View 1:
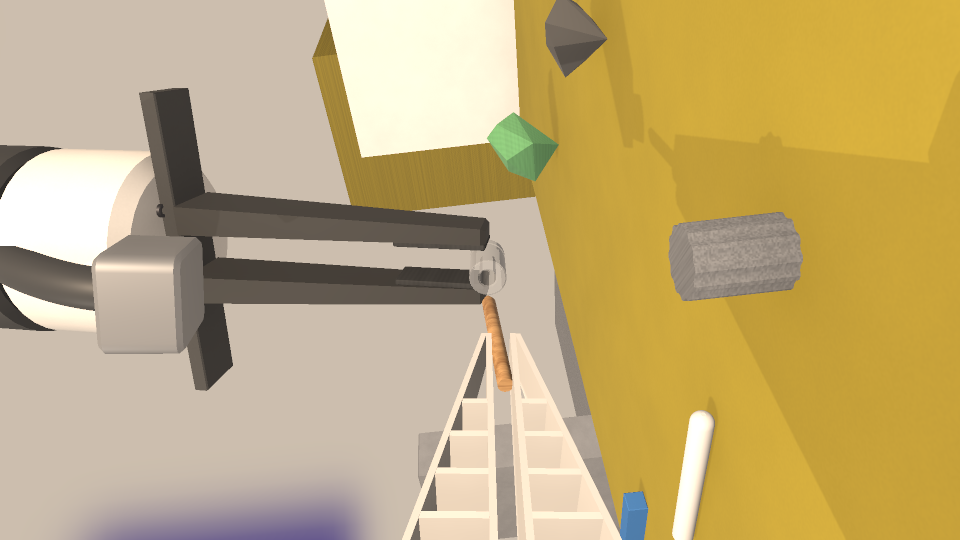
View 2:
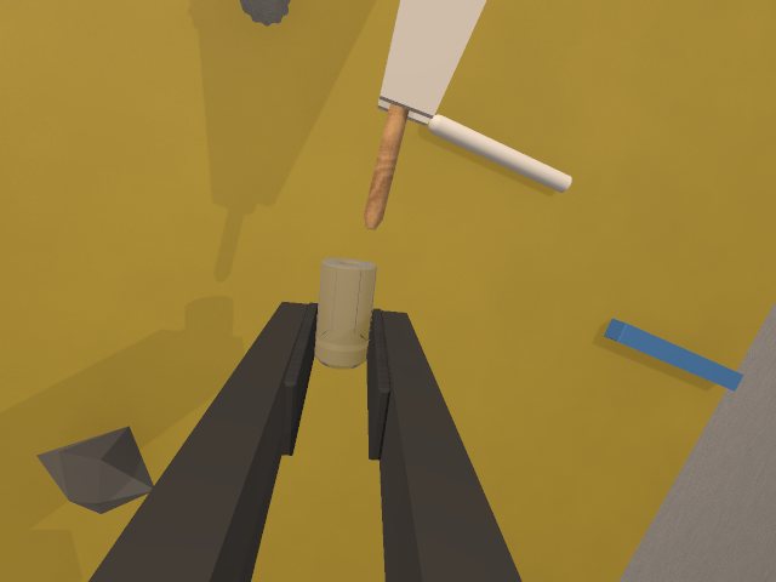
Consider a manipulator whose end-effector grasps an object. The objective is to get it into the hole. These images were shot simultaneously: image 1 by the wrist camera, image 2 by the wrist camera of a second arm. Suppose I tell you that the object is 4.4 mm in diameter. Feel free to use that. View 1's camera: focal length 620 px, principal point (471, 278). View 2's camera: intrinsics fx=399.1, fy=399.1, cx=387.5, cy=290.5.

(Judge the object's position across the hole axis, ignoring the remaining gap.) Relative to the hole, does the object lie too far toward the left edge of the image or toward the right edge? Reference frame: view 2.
It lies too far toward the right edge.
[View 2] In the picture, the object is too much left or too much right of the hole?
Too much right
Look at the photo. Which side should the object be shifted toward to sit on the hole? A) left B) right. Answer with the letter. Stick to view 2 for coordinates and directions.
A
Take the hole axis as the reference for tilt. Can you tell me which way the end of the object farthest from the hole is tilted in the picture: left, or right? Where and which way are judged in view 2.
Right
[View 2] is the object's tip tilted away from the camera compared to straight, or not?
no
